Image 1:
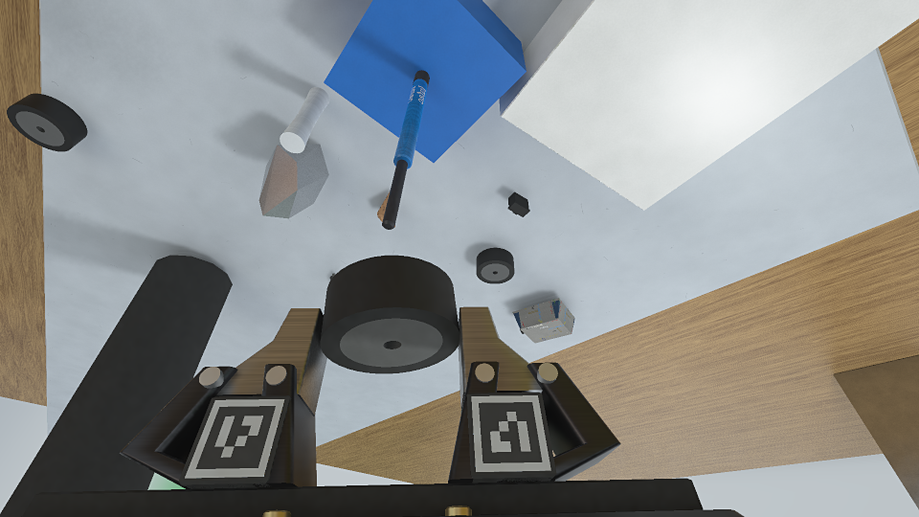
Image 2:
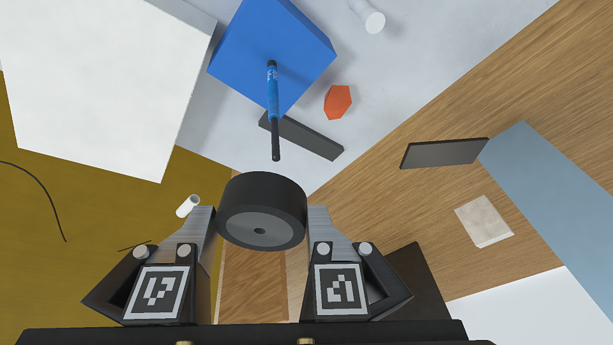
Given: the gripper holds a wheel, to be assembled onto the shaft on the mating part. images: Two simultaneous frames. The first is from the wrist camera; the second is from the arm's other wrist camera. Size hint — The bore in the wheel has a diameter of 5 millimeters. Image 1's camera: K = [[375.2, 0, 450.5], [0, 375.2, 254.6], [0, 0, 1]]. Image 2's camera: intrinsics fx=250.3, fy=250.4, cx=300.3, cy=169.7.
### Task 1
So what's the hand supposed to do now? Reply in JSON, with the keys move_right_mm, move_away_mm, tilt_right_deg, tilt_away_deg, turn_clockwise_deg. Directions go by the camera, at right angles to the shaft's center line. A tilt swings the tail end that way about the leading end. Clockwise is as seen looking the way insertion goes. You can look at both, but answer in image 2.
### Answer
{"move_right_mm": 5.4, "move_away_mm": 1.8, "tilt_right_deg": 9, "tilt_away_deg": 0, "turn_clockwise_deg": 0}

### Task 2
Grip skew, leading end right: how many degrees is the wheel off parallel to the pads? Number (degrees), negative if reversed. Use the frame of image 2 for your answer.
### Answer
5
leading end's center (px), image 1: [391, 293]
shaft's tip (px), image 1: [388, 226]
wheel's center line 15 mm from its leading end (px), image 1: [392, 337]
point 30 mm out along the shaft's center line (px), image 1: [371, 297]
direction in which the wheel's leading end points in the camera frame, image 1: [-0.11, -0.76, 0.64]
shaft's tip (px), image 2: [276, 159]
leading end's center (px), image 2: [266, 197]
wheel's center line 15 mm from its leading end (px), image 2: [260, 226]
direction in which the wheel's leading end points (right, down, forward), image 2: [0.06, -0.73, 0.68]
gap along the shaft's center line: 26.8 mm
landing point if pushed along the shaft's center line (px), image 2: [266, 157]
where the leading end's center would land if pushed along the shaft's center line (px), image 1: [403, 231]
